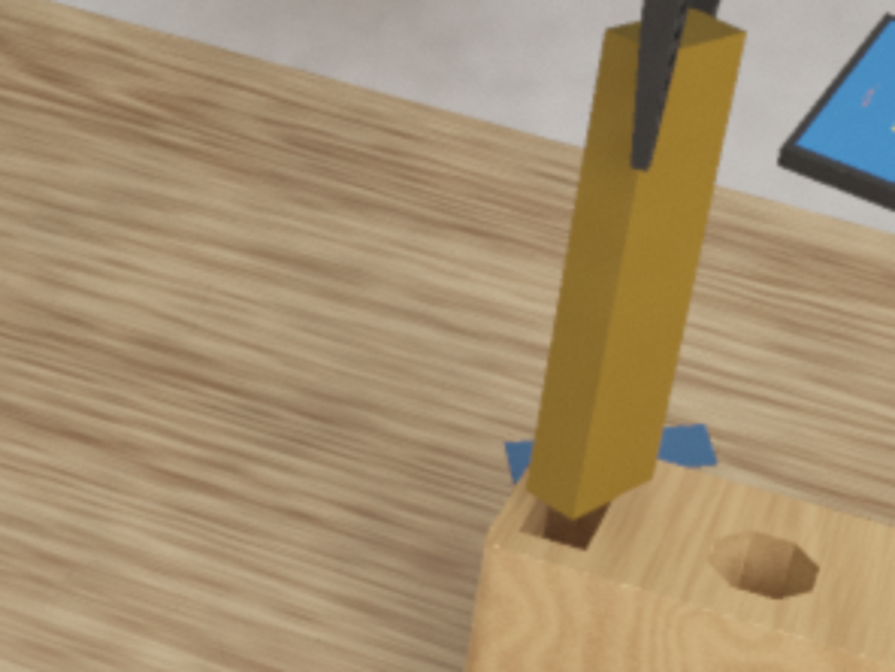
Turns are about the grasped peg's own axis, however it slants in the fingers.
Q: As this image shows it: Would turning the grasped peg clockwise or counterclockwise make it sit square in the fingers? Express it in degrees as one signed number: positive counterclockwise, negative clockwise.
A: +25
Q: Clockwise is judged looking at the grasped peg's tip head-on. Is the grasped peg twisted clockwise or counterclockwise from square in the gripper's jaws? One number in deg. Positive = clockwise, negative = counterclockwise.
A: -25
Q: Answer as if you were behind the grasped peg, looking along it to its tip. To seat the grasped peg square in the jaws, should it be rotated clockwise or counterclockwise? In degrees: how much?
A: counterclockwise, 25°
